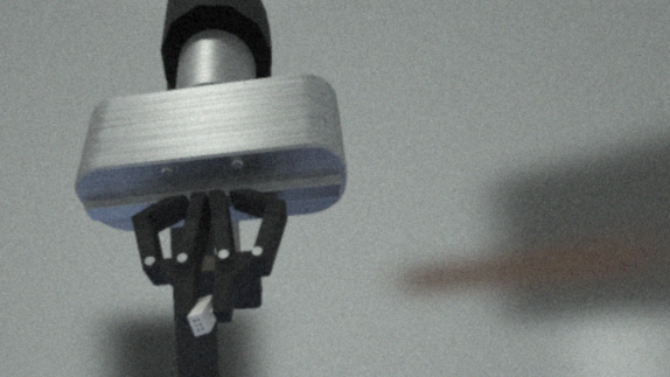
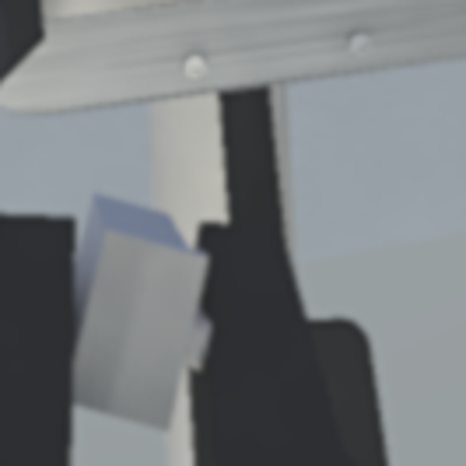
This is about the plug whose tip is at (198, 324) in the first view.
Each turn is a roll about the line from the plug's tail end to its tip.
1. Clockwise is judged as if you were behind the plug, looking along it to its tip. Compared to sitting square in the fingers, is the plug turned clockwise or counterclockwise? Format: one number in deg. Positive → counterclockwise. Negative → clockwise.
-12
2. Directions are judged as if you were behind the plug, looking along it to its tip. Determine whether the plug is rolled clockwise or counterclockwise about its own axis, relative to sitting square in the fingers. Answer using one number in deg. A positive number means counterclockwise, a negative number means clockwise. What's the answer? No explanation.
-12
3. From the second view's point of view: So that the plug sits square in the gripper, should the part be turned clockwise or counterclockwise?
counterclockwise
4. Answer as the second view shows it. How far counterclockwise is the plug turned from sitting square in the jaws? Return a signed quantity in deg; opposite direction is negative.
-12
